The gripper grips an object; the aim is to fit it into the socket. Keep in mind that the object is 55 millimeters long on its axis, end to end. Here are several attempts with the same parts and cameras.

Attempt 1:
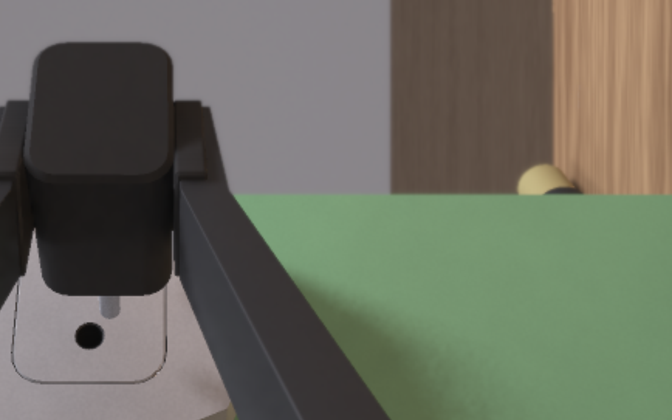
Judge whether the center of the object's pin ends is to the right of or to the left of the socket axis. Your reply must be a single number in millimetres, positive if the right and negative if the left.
4.7
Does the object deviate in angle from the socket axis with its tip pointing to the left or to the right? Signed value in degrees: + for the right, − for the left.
0
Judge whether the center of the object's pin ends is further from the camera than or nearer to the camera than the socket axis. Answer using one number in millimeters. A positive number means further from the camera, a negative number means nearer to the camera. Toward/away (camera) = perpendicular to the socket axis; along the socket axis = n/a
0.8
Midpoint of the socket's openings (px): [91, 296]
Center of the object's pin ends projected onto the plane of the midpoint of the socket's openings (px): [112, 291]

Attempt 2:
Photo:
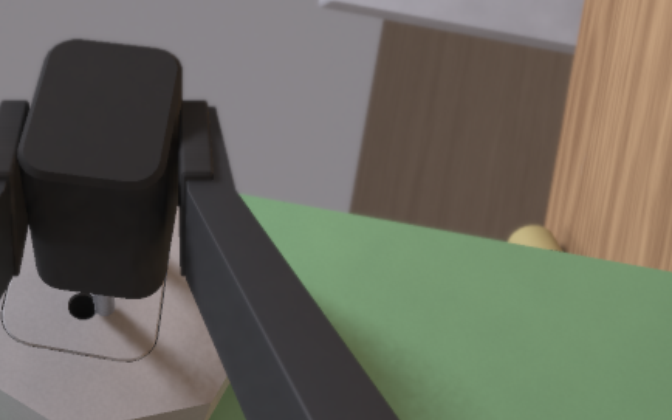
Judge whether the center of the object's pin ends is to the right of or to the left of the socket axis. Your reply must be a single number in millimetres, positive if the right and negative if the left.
4.8
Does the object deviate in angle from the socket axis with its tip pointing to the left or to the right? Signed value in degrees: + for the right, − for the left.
8
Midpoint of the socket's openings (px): [90, 267]
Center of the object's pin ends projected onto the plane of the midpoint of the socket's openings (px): [112, 270]

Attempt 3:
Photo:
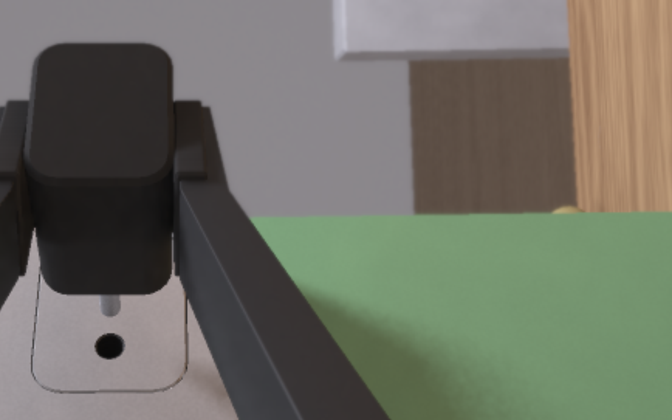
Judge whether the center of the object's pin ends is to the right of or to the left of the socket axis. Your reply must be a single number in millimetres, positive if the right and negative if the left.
0.9
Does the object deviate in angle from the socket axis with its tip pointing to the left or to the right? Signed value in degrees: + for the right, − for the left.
-1
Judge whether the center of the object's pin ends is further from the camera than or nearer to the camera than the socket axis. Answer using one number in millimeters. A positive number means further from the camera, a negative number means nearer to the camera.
4.1
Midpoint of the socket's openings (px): [111, 308]
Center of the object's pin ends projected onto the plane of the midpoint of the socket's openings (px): [113, 292]

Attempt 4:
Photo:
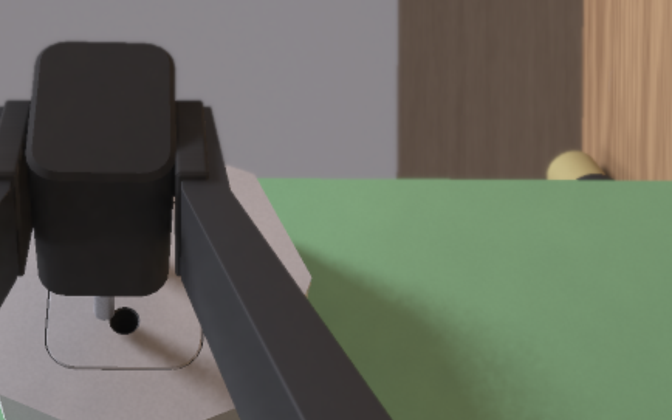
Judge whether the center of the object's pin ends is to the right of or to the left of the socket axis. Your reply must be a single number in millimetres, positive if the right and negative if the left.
-4.2
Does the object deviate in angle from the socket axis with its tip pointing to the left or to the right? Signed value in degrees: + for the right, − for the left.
-2
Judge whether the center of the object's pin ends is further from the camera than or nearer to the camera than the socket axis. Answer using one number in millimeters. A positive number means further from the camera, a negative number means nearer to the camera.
1.1
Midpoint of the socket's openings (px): [125, 280]
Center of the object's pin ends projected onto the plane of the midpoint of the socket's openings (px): [106, 277]

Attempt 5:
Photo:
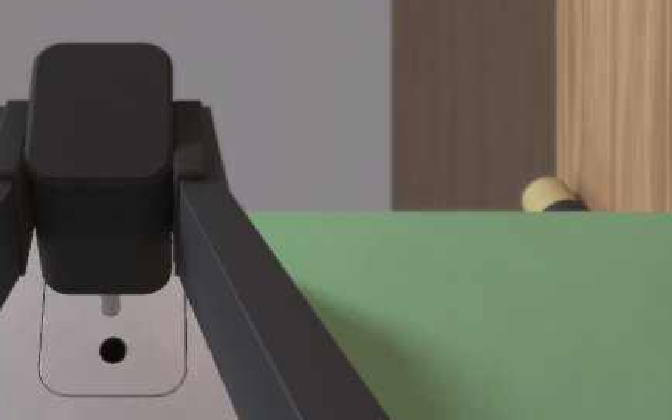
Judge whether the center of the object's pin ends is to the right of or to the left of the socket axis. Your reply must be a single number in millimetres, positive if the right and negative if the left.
0.0
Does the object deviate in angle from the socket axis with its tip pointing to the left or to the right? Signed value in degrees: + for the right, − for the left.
0
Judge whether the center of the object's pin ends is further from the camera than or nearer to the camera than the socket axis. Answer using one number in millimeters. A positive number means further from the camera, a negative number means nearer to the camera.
0.0
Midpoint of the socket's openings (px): [114, 312]
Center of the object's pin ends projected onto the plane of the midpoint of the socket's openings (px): [114, 312]

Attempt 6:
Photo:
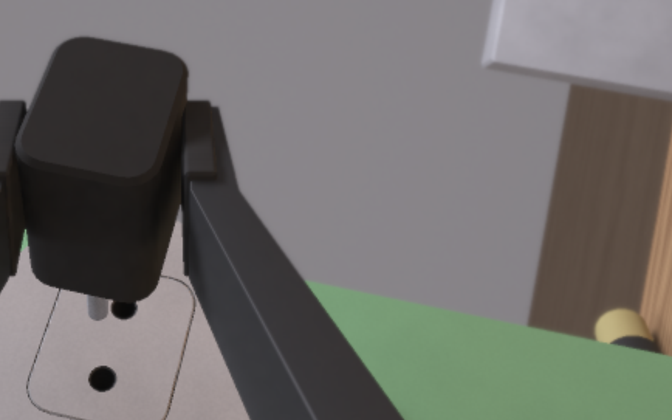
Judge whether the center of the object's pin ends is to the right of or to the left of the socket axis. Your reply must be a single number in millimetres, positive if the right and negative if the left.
-0.1
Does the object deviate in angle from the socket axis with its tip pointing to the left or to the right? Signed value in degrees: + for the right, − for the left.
0
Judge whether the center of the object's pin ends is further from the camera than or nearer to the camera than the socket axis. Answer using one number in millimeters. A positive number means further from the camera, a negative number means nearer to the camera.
0.5
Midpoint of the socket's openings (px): [113, 342]
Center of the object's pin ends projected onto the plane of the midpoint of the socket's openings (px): [113, 340]

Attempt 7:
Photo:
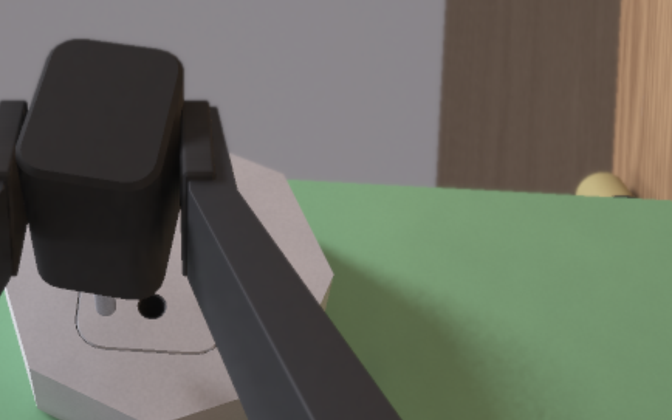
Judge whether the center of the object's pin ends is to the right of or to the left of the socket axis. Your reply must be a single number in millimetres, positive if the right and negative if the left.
-8.6
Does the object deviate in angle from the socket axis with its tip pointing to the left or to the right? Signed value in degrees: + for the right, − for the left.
1
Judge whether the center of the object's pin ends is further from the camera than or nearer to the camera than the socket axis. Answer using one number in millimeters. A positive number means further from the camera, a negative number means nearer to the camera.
-5.5
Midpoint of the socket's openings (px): [155, 268]
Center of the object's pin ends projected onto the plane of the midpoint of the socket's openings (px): [117, 291]
